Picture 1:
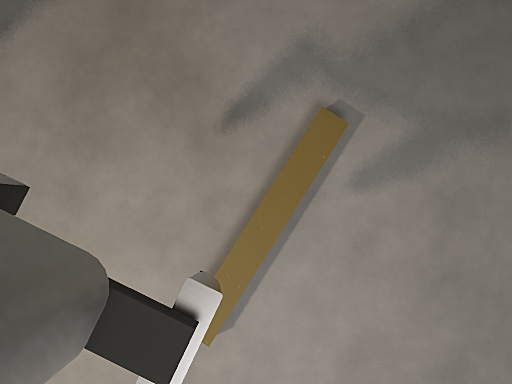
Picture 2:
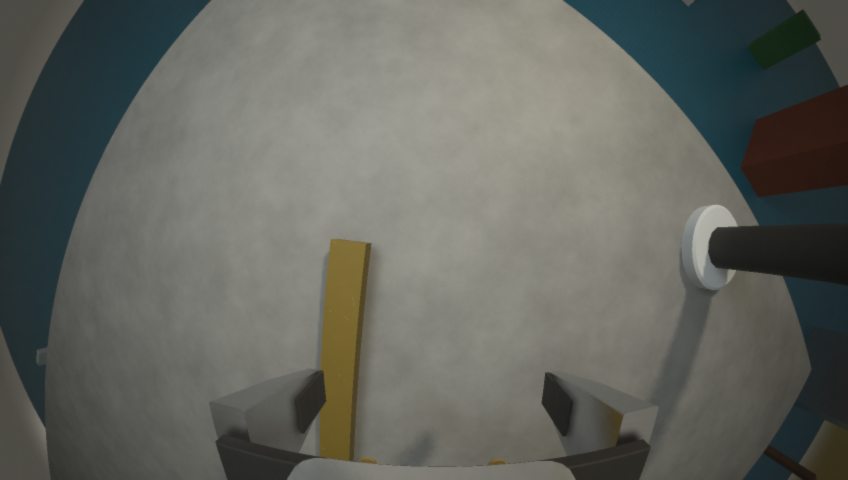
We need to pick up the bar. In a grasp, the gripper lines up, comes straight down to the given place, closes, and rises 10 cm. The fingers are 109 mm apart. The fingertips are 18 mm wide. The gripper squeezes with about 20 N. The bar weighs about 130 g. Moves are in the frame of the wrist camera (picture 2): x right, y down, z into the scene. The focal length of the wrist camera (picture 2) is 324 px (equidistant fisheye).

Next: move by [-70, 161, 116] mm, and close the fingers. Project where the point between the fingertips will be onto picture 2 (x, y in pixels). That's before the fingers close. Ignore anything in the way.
[359, 474]

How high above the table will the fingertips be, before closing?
10 mm

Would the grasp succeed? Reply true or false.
true

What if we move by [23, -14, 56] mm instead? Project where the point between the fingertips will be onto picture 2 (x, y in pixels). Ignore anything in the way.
[467, 333]

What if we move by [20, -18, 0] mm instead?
[475, 358]

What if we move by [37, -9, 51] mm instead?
[490, 341]

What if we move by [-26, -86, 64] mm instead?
[391, 220]
